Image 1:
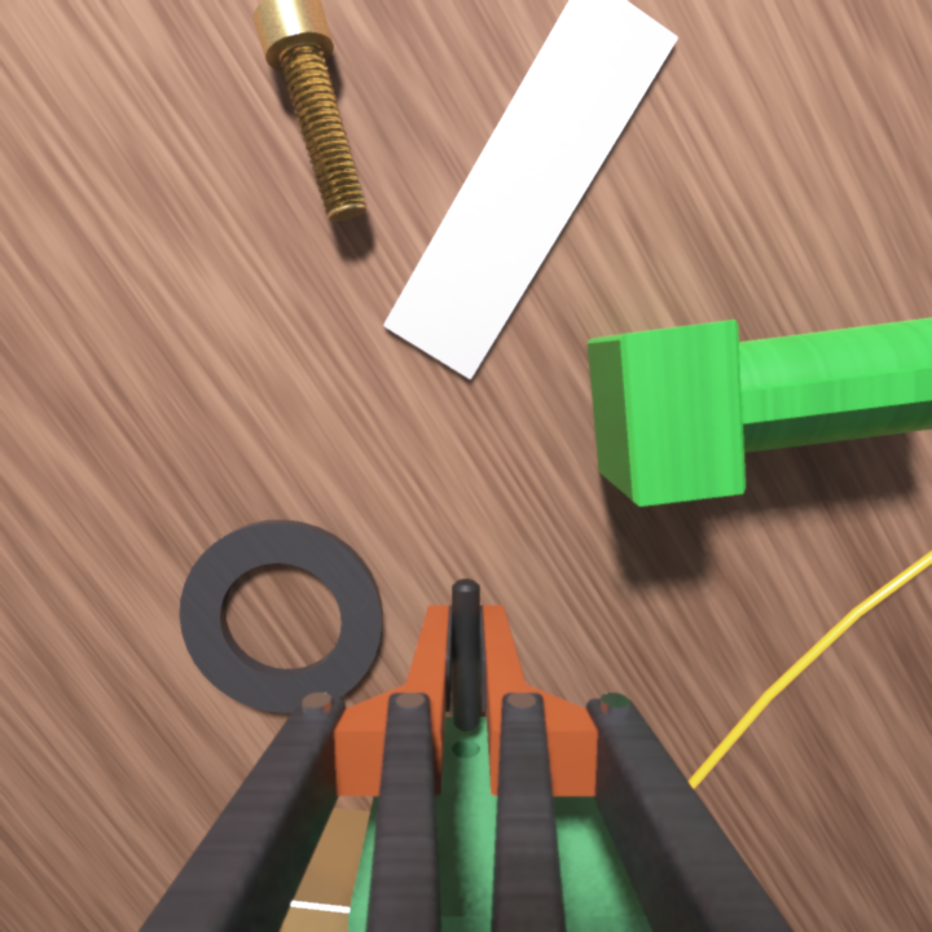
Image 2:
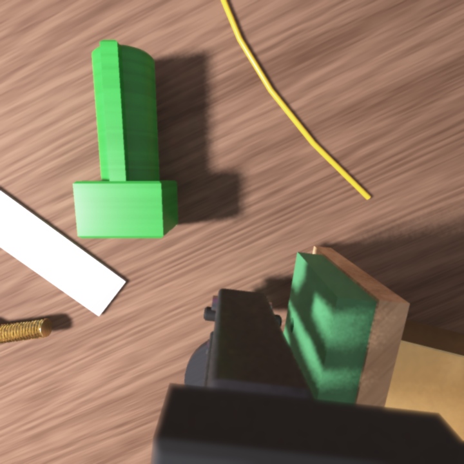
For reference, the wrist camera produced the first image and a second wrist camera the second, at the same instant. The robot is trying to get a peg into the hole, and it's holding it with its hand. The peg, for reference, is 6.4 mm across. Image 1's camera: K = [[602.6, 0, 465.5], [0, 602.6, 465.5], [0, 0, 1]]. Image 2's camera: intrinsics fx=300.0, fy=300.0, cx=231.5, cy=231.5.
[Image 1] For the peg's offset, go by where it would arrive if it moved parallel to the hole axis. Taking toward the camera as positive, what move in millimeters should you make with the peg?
1.6 mm
